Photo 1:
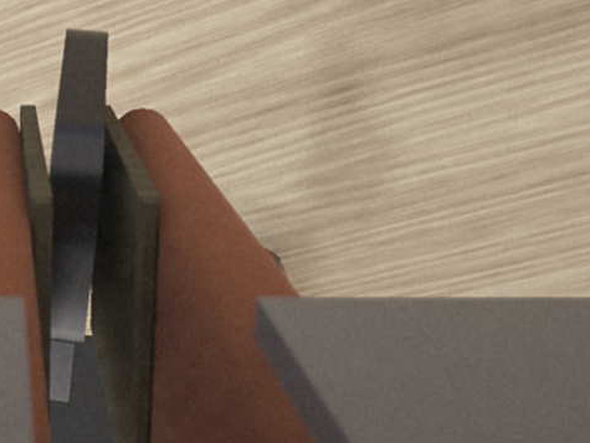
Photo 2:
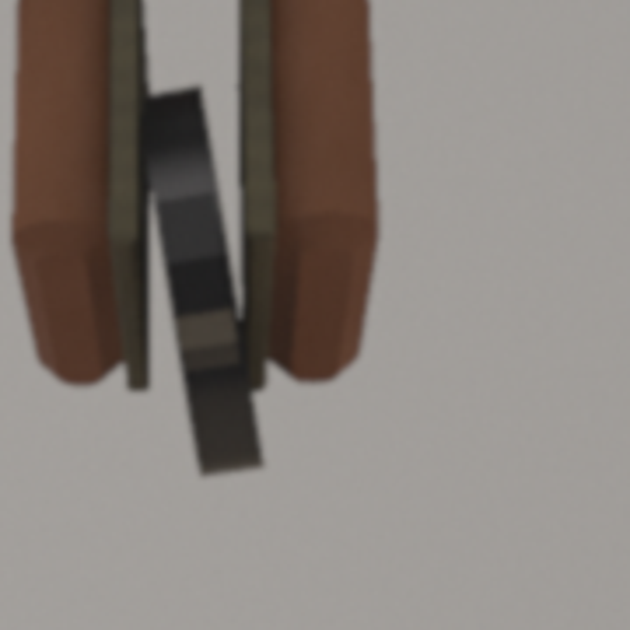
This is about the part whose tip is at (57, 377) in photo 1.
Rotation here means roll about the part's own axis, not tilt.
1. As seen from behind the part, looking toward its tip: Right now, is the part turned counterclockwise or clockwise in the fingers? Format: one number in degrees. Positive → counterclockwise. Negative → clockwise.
-8.5
